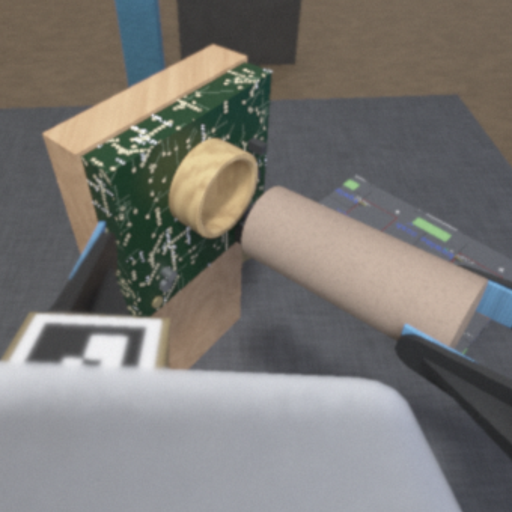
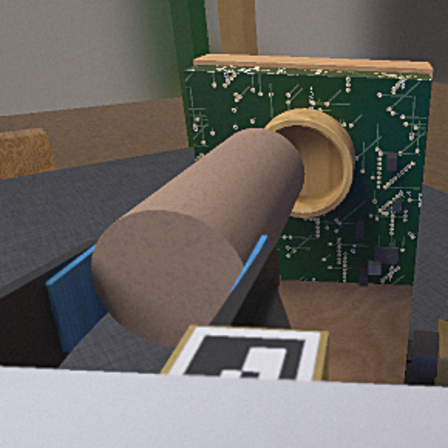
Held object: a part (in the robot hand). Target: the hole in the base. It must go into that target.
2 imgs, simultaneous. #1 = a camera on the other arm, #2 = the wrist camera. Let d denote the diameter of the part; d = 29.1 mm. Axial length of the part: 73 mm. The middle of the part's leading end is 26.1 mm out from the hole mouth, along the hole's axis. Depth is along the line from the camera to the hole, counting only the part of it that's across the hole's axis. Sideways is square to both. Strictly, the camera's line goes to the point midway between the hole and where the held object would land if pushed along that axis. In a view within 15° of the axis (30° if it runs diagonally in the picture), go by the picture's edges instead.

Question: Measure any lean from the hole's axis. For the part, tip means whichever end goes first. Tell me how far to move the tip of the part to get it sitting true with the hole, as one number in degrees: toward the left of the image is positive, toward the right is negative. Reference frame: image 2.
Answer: 1.9°
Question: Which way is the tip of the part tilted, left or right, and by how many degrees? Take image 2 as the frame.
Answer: Right, 1.9 degrees
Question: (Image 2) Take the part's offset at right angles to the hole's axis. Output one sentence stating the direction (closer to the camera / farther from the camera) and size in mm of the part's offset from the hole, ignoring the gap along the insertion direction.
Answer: The part is 3.2 mm closer to the camera.
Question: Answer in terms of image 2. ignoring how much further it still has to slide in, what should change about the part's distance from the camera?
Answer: make it farther
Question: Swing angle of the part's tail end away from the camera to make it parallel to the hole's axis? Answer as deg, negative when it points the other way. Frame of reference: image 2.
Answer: 3.2
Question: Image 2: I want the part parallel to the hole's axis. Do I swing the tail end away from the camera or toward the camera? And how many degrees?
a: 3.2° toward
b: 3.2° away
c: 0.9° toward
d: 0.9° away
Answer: b
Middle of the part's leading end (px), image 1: (266, 221)
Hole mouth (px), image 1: (229, 196)
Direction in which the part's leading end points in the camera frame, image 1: [-0.73, -0.40, 0.56]
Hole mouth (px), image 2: (300, 170)
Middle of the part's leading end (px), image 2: (260, 172)
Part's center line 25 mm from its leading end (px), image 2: (239, 197)
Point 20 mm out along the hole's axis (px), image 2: (292, 190)
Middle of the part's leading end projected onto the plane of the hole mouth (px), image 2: (275, 148)
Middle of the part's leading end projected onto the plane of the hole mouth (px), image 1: (214, 192)
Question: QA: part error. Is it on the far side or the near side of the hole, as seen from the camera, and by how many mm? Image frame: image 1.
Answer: Near side, 12.4 mm
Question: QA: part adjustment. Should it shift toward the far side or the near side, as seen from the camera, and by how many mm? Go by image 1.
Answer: Far side, 12.4 mm
